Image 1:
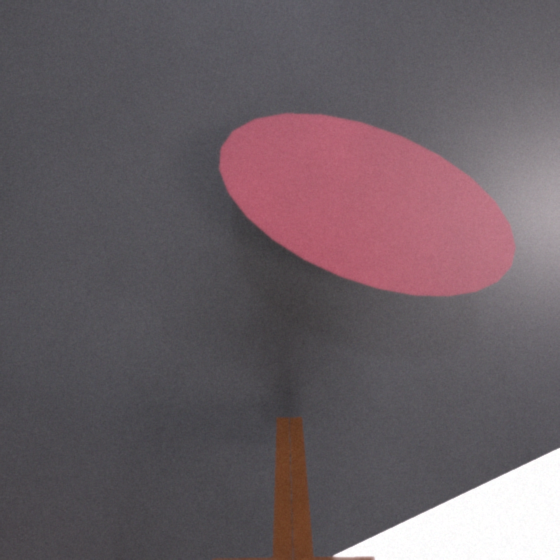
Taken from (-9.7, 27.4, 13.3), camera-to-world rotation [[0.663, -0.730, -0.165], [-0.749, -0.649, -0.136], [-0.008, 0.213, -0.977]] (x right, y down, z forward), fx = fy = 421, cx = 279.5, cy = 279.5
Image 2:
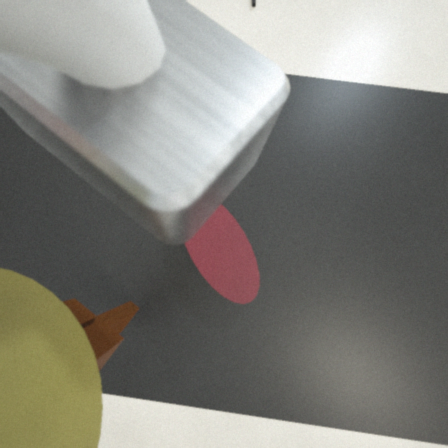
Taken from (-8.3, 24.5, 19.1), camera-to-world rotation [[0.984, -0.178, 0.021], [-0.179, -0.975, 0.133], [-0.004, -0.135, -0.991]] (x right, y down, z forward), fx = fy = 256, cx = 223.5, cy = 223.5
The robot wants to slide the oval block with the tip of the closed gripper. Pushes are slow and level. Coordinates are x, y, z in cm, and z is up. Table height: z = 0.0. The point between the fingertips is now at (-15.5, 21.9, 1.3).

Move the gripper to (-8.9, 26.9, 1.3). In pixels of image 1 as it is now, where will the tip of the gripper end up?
(314, 179)

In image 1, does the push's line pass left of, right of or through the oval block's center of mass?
Left of it

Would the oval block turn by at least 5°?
Yes.

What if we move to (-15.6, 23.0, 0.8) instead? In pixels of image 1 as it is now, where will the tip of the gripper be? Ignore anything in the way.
(263, 417)

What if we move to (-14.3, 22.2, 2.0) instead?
(310, 425)

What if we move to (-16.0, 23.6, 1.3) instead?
(242, 422)
